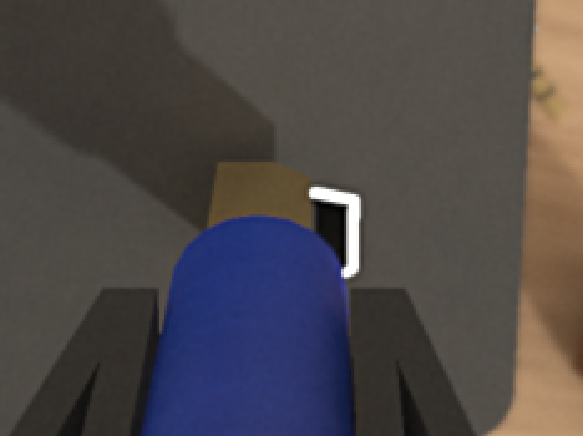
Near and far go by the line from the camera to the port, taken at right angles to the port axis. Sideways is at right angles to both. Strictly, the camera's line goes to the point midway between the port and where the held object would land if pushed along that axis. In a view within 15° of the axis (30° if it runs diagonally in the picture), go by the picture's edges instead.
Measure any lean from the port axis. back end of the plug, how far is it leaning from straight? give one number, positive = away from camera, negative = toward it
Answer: -13.0°
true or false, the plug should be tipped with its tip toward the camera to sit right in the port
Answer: true
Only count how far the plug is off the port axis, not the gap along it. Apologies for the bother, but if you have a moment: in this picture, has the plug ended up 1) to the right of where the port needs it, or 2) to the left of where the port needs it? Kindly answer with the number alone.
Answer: 2
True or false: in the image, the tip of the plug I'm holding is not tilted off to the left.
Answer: True
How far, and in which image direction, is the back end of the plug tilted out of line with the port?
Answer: 17.1° to the left
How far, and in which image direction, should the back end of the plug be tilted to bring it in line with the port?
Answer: 17.1° to the right
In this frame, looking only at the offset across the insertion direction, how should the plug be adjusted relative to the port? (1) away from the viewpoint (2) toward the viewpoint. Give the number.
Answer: 1
